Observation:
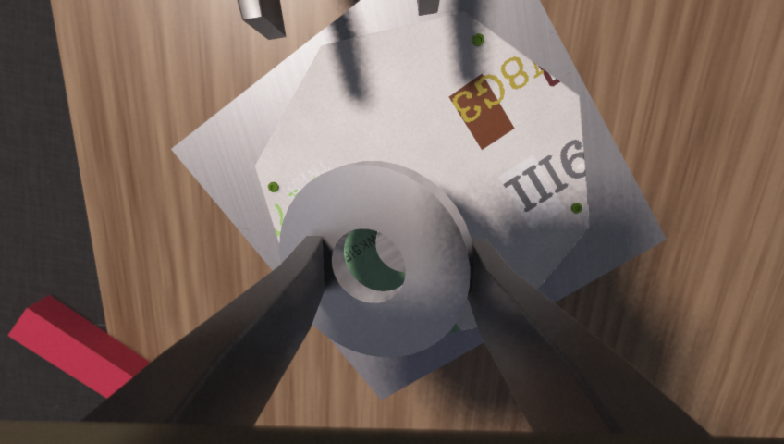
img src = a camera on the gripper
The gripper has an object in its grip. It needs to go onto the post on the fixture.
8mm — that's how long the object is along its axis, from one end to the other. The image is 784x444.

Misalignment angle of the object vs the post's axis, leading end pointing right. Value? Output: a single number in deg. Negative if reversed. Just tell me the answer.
+18
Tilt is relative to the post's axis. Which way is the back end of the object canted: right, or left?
It's canted left.
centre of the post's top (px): (407, 243)
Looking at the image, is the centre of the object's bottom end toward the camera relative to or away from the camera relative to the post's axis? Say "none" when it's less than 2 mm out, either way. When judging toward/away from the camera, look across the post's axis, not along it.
none
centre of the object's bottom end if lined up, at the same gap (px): (407, 255)
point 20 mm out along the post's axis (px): (408, 269)
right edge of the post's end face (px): (438, 244)
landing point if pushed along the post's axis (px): (379, 244)
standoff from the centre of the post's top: 10 mm
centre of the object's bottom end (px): (377, 256)
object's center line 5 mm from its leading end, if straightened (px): (377, 263)
